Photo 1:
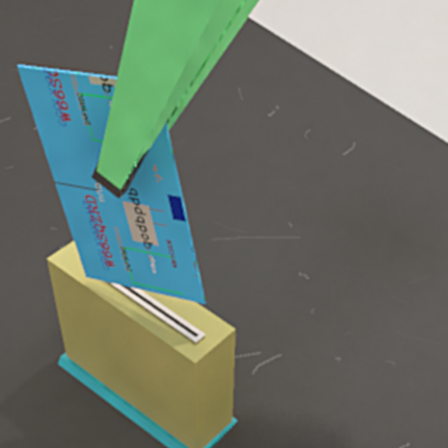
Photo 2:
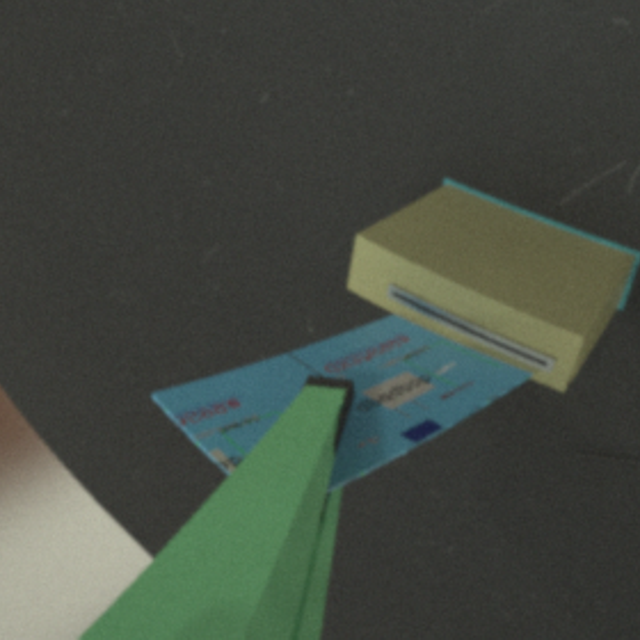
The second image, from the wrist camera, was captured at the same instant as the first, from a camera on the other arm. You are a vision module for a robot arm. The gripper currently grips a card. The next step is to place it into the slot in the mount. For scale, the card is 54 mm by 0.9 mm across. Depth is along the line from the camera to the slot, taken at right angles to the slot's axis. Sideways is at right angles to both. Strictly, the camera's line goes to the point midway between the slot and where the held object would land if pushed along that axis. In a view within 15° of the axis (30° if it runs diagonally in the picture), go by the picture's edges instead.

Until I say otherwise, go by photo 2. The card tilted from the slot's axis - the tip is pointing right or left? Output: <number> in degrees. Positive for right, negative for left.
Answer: 13
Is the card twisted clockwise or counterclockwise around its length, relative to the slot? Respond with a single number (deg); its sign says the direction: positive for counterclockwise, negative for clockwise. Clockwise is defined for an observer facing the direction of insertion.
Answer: 13
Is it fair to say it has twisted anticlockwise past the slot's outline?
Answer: Yes
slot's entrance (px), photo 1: [144, 299]
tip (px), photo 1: [144, 290]
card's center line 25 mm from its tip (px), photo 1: [129, 235]
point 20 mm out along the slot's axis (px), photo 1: [141, 263]
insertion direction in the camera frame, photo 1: [-0.10, 0.64, 0.76]
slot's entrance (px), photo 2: [466, 329]
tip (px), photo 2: [458, 344]
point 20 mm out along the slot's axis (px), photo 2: [434, 359]
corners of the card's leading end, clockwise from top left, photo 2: [398, 315], [528, 371], [528, 374], [398, 317]
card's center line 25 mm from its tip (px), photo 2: [398, 372]
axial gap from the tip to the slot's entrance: 7.3 mm
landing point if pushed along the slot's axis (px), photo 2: [469, 333]
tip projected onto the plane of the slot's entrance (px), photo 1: [145, 303]
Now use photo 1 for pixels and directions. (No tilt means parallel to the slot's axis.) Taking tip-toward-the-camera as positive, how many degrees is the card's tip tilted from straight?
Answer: 11 degrees
